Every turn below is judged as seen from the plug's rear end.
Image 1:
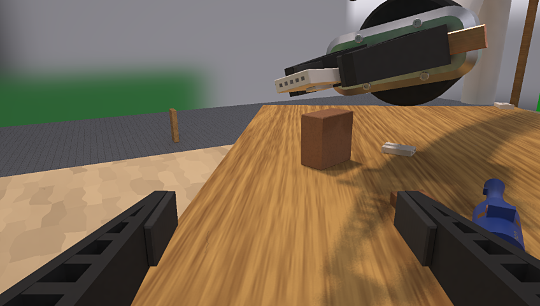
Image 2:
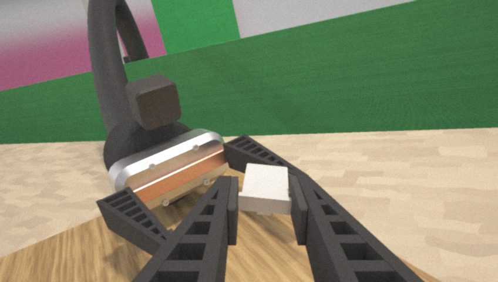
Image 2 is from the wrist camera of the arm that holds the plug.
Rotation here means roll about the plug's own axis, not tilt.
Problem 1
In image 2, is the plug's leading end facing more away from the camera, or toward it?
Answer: away
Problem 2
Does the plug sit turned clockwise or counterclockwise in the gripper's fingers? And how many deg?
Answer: clockwise, 4.0°
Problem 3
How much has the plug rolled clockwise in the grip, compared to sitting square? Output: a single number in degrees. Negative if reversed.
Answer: 4.0
